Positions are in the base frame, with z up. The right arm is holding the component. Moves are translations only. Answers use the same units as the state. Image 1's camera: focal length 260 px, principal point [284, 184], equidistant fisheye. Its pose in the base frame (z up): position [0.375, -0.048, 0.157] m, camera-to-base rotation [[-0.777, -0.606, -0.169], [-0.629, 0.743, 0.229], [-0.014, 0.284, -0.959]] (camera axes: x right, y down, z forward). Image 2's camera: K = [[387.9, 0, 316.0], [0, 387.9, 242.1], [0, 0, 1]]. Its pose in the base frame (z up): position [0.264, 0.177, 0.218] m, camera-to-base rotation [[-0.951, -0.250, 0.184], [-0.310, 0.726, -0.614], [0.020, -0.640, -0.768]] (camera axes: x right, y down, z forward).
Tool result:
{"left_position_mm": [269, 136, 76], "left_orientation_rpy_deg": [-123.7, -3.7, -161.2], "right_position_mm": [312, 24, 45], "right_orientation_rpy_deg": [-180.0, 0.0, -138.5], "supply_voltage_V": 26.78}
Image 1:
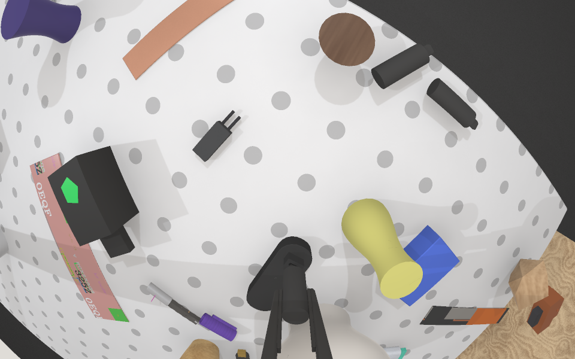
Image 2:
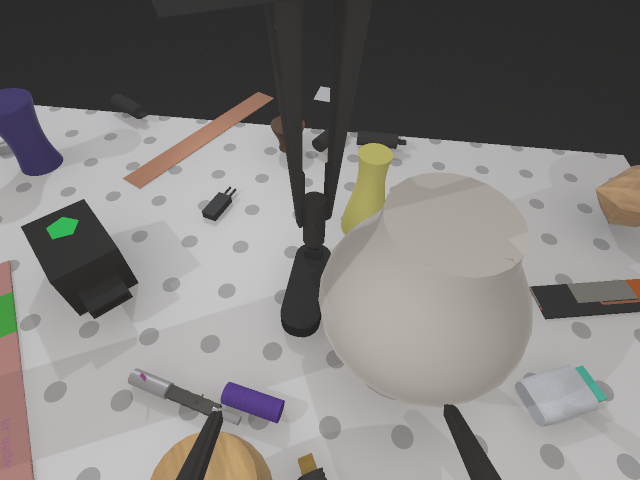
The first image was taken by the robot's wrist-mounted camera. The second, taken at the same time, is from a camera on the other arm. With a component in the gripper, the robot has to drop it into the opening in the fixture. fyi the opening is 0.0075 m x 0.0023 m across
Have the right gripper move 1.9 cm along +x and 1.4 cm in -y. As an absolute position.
[331, 10, 45]
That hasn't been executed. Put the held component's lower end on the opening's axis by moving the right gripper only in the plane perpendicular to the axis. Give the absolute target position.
[312, 24, 45]
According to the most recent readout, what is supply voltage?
26.78 V
